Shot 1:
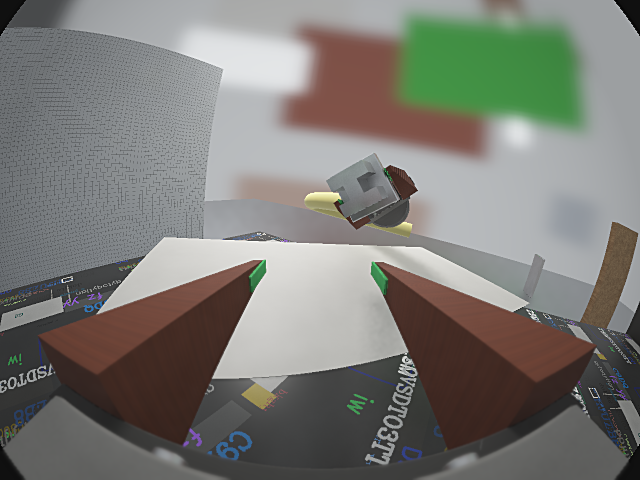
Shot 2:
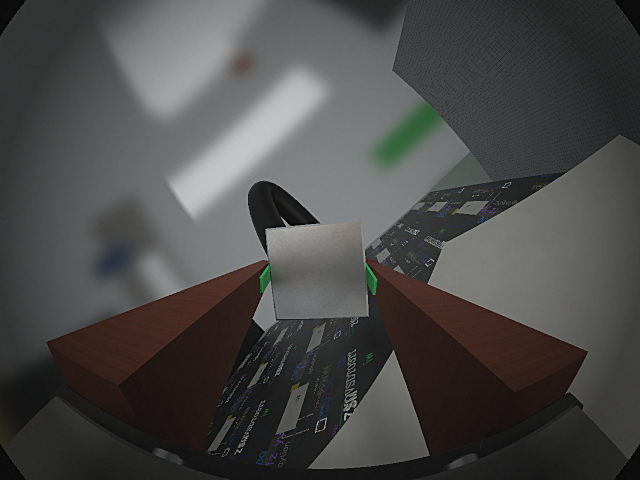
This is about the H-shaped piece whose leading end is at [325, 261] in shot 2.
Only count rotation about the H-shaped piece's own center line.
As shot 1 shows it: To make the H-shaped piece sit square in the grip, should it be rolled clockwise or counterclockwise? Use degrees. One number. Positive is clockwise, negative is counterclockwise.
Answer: -6
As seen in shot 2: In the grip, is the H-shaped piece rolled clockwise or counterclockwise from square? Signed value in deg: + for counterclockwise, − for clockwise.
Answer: +6
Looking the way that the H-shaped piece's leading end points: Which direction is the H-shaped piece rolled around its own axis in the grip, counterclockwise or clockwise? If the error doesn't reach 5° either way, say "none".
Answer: counterclockwise
